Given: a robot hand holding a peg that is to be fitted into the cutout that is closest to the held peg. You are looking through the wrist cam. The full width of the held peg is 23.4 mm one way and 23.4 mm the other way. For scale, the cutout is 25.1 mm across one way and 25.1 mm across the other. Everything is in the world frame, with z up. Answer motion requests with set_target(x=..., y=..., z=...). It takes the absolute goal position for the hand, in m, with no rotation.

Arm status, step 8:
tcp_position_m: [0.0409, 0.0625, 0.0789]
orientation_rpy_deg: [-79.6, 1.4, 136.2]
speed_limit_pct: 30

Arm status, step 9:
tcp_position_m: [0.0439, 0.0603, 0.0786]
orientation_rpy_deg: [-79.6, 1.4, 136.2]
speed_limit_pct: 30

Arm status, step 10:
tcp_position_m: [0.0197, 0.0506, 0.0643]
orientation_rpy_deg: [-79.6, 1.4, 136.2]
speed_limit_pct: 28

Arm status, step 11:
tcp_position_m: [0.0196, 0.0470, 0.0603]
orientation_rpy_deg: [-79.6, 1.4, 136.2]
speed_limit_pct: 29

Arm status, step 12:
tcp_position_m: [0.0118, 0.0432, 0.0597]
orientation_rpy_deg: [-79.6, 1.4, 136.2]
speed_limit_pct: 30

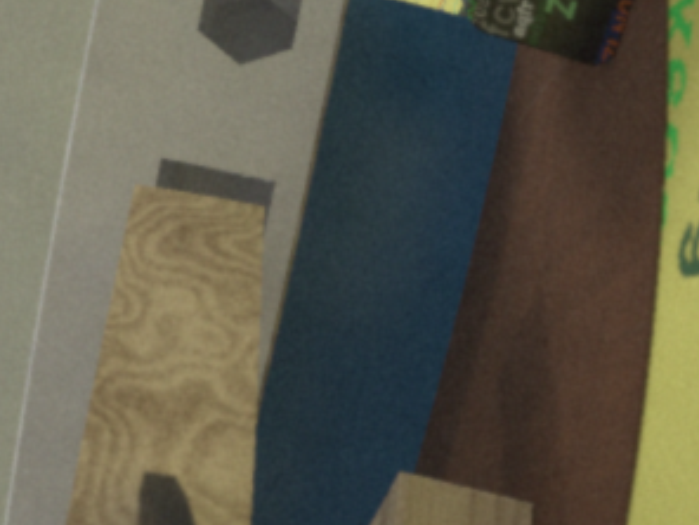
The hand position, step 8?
[0.0409, 0.0625, 0.0789]

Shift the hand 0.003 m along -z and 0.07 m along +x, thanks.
set_target(x=0.0818, y=0.0432, z=0.0567)
